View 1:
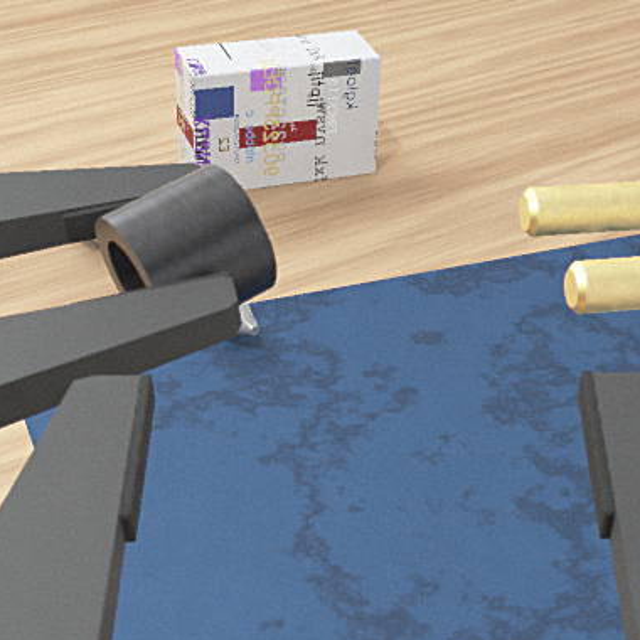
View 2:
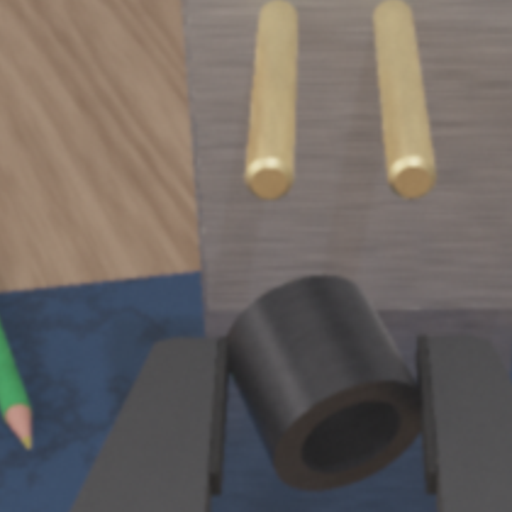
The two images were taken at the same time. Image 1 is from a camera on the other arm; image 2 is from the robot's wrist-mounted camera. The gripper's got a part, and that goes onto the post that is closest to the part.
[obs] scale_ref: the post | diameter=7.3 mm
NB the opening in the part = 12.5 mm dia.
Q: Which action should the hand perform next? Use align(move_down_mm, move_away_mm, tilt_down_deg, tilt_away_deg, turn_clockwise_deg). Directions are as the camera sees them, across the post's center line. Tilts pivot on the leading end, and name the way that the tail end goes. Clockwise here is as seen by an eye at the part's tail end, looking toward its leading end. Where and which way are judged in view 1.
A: align(0.6, 5.7, -22, 13, 0)
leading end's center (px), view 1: (240, 226)
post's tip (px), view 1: (524, 212)
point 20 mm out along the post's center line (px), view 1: (393, 221)
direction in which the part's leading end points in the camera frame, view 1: [0.82, -0.48, 0.33]
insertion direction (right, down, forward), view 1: [0.98, -0.09, 0.19]
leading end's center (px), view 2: (296, 330)
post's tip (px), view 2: (269, 182)
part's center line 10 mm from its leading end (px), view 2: (327, 390)
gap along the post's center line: 43.1 mm
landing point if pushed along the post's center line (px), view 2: (299, 162)
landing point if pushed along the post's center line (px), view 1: (536, 207)
